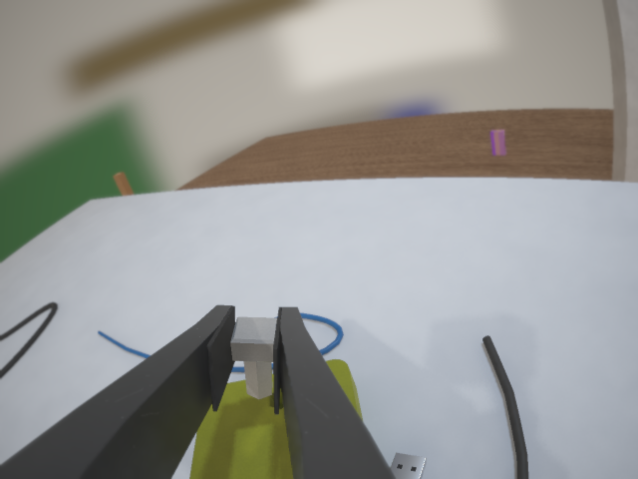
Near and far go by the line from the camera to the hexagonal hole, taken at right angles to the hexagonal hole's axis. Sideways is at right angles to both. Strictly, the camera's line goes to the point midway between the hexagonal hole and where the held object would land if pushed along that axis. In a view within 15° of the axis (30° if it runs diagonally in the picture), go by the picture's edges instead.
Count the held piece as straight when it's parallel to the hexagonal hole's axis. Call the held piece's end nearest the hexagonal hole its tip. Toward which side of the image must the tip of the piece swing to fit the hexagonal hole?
Right
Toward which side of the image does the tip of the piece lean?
Left
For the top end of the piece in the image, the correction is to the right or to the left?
left
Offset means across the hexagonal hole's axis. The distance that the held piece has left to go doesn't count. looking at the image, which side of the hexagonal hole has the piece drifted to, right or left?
left
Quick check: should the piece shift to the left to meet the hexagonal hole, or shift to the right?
It should shift to the right.
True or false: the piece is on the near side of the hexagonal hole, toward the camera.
True
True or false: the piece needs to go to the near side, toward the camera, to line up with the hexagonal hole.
False
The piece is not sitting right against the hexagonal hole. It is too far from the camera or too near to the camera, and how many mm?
Too near to the camera, by 3 mm.
